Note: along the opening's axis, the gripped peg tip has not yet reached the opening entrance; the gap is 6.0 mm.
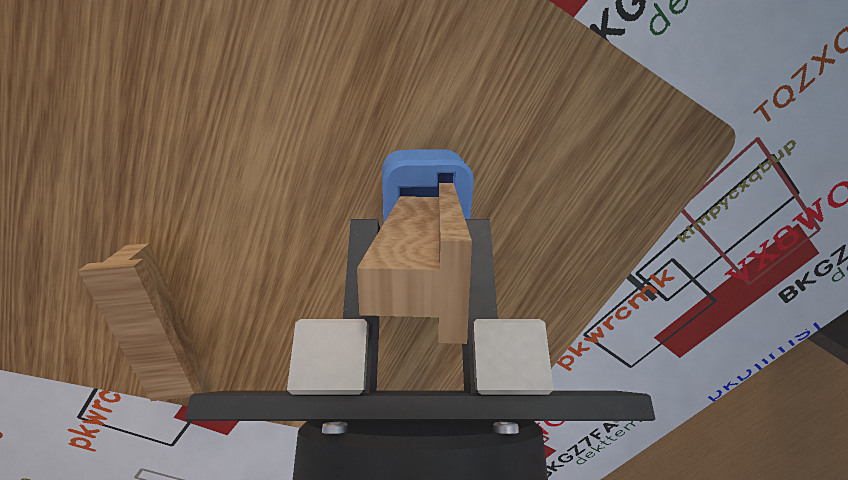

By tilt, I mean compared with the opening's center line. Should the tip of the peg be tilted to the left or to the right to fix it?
The tip should be tilted to the left.
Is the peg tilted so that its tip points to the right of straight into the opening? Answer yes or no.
yes
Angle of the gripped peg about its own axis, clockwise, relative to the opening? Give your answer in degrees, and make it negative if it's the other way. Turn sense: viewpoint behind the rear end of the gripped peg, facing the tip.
0
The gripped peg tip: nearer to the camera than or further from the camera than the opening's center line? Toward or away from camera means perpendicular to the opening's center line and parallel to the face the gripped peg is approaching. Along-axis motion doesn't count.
further
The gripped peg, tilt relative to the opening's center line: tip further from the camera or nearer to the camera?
further
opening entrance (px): [426, 199]
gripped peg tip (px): [426, 209]
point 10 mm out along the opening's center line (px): [429, 207]
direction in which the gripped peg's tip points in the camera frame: [0.05, -0.28, 0.96]
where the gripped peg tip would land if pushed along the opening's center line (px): [424, 204]
